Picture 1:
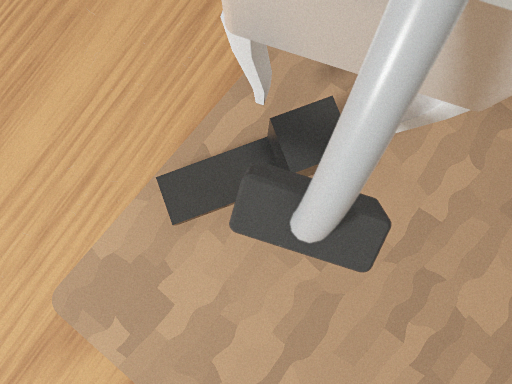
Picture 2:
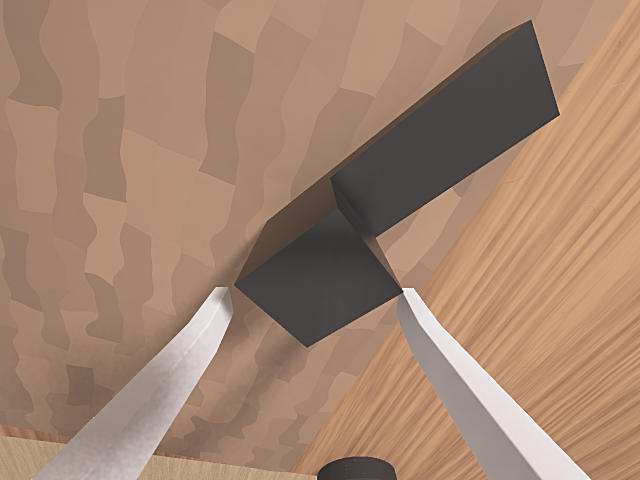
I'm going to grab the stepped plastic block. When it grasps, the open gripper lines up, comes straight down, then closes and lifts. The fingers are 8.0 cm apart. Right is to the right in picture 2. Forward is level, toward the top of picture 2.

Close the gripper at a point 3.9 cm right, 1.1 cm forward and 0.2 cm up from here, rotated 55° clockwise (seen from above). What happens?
A finger hits the stepped plastic block on the way in.
